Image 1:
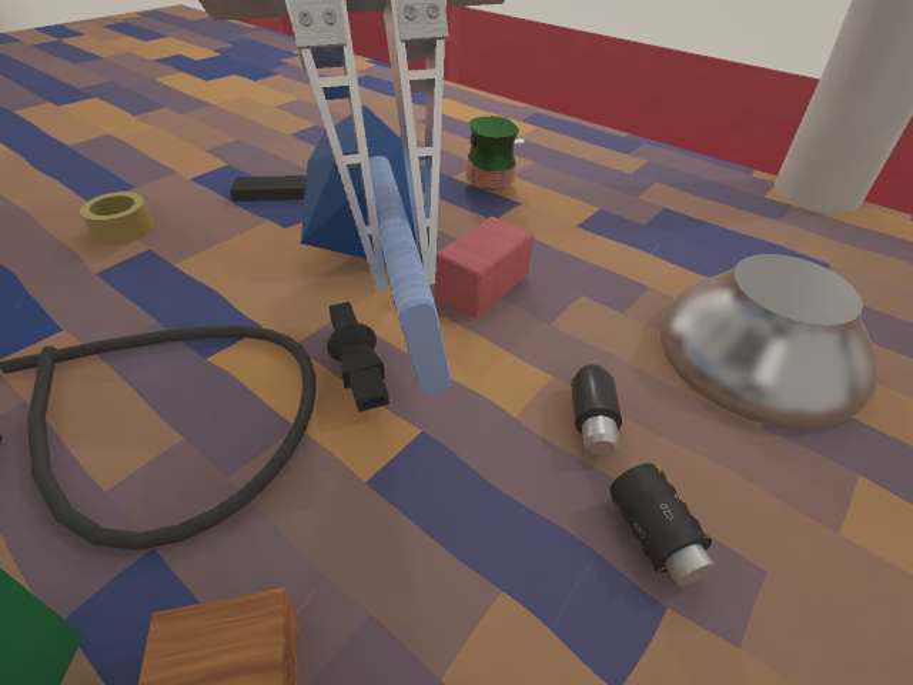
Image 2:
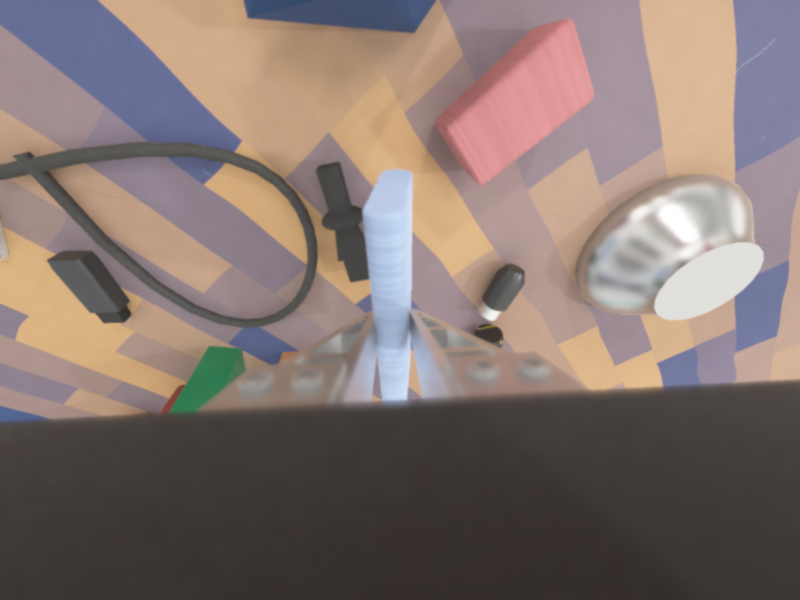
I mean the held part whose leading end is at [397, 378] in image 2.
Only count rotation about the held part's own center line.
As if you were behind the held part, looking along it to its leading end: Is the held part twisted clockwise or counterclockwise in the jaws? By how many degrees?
Clockwise, 8.0°
